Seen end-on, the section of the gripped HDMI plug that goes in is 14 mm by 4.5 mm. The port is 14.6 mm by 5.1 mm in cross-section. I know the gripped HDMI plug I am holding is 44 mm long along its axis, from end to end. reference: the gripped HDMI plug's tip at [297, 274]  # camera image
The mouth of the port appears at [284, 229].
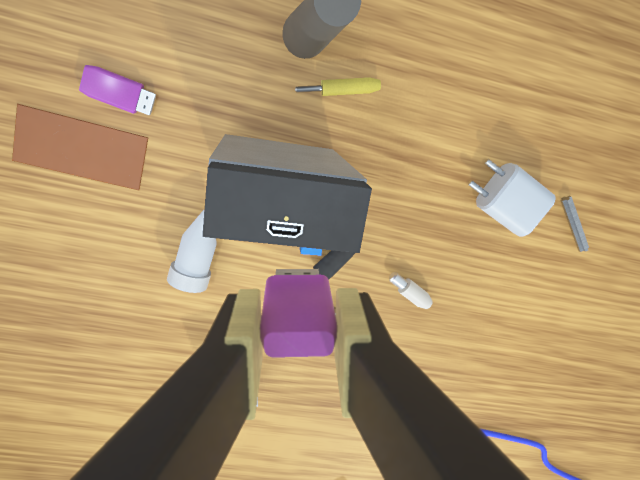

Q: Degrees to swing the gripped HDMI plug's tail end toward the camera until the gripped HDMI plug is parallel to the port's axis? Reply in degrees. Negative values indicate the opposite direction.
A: -1

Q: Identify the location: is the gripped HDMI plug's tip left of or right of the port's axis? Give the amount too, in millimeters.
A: Right, 1.4 mm

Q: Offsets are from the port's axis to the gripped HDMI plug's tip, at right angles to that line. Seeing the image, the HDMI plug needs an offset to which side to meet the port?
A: The left

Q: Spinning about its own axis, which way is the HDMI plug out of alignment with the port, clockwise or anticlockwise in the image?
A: It's out anticlockwise.

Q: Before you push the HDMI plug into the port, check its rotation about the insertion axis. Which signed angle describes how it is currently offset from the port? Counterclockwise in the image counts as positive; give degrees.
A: +8°

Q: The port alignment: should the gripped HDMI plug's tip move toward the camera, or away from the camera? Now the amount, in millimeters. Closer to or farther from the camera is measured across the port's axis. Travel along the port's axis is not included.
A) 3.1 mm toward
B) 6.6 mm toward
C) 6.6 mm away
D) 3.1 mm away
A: D

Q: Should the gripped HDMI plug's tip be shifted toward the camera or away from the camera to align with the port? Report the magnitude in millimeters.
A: Away, 3.1 mm

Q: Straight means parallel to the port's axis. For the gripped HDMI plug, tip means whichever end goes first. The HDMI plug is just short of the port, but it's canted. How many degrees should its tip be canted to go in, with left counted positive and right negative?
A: +4°

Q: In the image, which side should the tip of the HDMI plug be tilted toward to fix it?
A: Left
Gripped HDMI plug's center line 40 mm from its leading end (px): [298, 336]
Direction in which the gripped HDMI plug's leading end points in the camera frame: [-0.06, -0.31, 0.95]
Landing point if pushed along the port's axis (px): [286, 222]
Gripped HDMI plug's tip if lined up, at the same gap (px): [294, 284]
